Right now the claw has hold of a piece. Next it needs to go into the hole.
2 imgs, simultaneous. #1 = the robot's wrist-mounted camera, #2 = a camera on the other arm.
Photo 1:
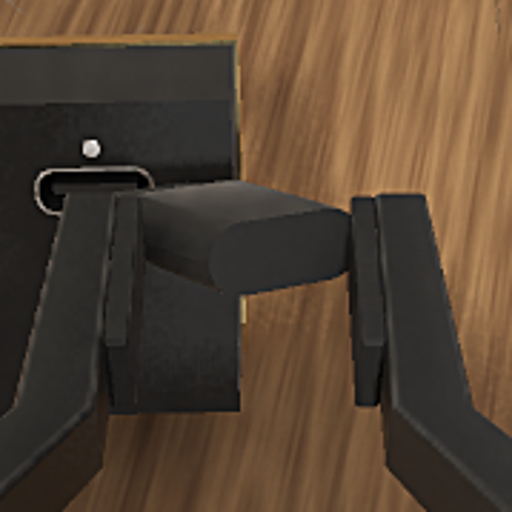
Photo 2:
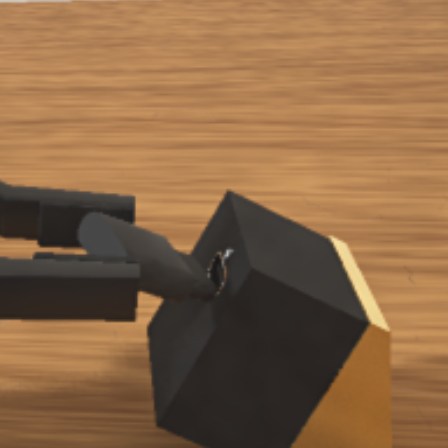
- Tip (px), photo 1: (150, 205)
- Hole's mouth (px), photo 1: (94, 191)
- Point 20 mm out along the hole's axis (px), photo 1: (73, 254)
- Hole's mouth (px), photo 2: (217, 273)
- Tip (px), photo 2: (199, 278)
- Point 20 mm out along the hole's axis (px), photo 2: (135, 235)
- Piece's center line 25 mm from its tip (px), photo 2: (117, 251)
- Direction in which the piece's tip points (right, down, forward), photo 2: [0.64, 0.35, 0.68]
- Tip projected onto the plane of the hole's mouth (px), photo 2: (220, 288)
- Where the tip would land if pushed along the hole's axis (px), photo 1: (153, 190)

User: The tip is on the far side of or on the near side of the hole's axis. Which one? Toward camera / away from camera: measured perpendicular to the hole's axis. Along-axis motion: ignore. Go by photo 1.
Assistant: Near side

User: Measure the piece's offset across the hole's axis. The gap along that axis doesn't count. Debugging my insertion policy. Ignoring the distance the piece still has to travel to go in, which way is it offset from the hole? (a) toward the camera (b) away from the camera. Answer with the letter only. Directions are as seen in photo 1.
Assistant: a

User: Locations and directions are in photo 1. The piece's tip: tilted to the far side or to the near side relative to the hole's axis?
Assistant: Far side
